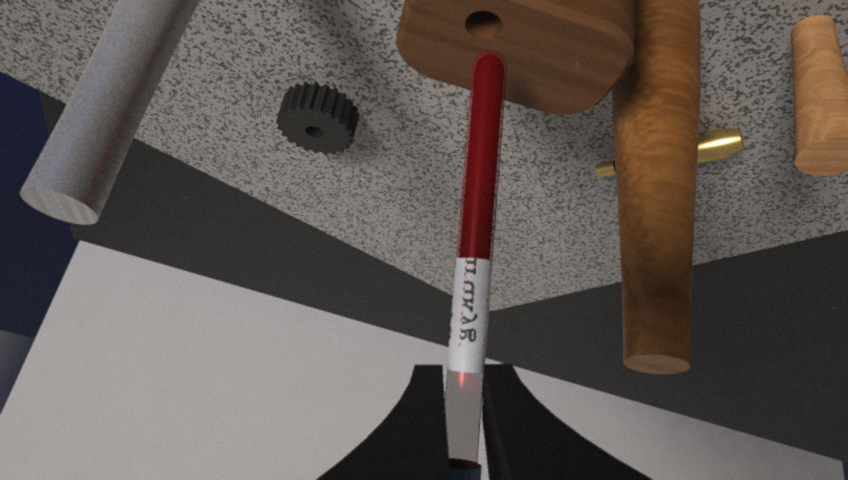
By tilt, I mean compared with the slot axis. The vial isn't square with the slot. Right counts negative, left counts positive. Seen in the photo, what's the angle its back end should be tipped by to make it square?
4°
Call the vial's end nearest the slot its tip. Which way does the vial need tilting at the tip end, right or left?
Right
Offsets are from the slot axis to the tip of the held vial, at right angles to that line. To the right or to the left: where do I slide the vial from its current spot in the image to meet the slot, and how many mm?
To the left, 3 mm
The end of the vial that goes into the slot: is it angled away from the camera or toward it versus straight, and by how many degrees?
Toward the camera, 19°
